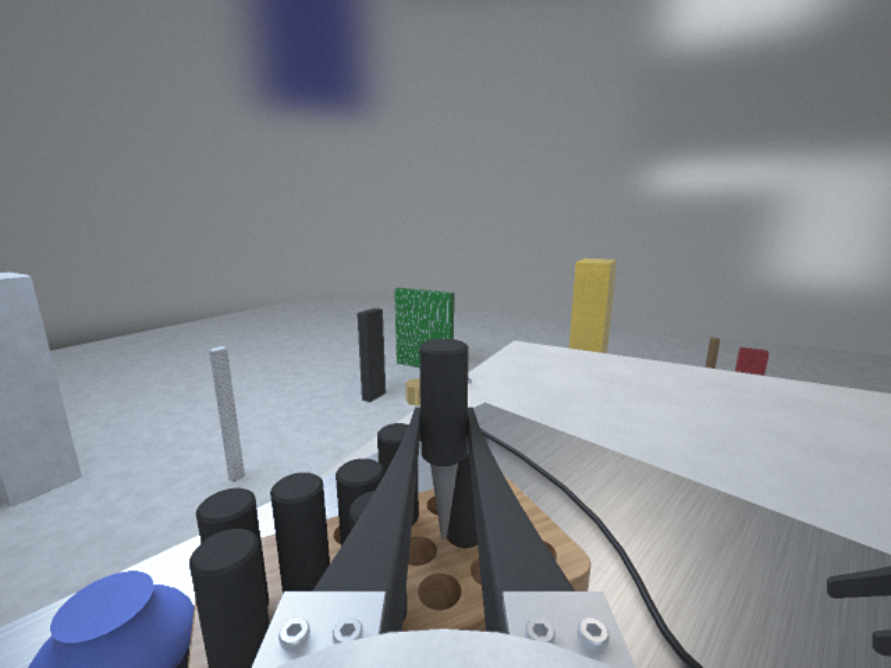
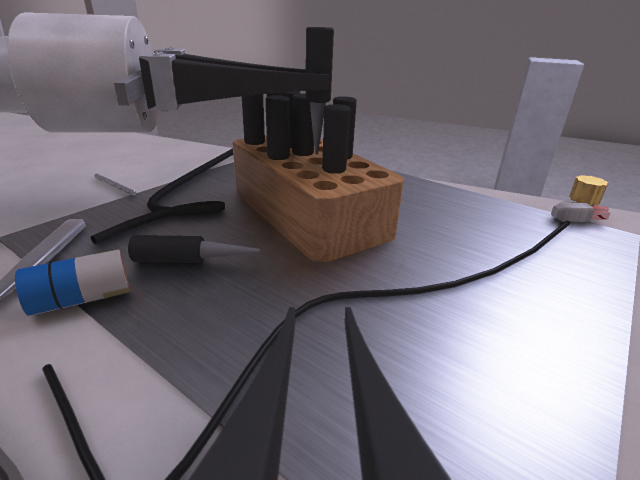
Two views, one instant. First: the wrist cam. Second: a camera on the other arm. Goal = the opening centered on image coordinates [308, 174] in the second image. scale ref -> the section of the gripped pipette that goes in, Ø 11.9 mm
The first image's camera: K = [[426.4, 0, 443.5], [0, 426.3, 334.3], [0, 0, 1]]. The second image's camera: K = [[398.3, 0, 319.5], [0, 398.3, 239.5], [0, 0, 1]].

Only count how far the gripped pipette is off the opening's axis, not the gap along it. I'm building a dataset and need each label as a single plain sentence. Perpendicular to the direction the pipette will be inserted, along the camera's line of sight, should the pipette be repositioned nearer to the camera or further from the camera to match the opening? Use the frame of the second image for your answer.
It should be repositioned nearer to the camera.
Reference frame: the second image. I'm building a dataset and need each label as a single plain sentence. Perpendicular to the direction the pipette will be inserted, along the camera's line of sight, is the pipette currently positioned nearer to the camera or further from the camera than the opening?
It is positioned further from the camera.
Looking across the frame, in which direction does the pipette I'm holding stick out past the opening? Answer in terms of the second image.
To the right.
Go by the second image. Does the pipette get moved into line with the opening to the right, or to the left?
left
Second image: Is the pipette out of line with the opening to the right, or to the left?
right
